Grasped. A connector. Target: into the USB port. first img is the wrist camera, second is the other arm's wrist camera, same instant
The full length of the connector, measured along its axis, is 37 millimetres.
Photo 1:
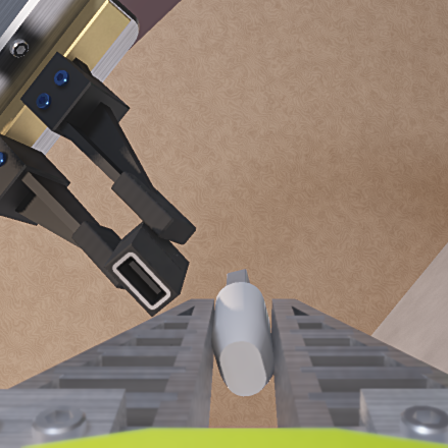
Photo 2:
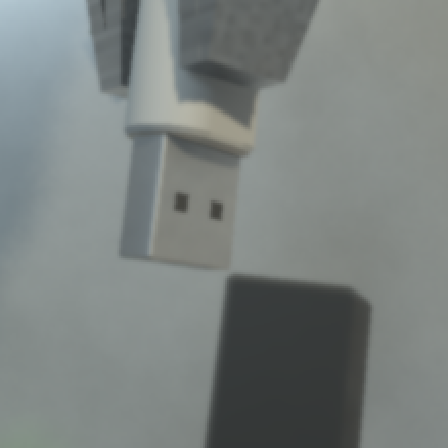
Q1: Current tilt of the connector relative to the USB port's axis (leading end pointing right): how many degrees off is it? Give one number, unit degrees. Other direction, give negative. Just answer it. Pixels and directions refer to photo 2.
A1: 2.1

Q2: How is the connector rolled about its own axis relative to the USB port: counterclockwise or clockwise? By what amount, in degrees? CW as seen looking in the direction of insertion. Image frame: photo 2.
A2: clockwise, 26.1°

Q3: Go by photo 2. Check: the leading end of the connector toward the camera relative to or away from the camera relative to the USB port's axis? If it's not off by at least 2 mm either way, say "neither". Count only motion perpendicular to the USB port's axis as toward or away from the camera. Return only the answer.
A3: away

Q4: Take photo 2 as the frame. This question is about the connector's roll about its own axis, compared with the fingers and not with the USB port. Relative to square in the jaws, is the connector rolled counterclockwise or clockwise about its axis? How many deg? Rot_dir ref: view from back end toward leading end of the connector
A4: counterclockwise, 14.6°

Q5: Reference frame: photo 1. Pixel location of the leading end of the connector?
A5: (243, 295)

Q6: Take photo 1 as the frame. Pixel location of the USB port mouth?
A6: (141, 281)

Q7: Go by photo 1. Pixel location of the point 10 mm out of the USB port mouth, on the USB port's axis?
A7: (134, 297)

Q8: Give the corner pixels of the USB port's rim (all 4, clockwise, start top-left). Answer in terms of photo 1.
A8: (115, 268), (131, 255), (167, 294), (152, 306)

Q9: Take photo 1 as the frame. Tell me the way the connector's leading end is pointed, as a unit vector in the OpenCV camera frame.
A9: [0.00, -0.21, 0.98]

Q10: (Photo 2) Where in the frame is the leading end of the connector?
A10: (176, 264)

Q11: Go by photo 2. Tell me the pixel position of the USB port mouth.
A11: (307, 287)

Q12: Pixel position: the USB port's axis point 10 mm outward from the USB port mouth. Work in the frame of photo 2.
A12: (321, 160)

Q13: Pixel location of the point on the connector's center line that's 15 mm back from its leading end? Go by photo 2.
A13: (192, 117)

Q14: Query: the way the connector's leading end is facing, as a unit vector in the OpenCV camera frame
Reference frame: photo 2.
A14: [-0.09, 0.96, -0.27]

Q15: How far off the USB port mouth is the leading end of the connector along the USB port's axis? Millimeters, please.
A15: 1.7 mm

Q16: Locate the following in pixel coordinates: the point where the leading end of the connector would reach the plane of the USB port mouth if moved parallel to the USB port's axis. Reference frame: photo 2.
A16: (173, 281)

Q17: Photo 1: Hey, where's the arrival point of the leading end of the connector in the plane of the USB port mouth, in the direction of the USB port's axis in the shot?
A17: (243, 292)

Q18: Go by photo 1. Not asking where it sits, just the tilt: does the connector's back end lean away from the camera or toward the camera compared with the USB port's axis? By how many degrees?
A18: toward, 2.1°

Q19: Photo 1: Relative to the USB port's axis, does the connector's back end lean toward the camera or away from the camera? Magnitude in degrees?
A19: toward, 2.1°
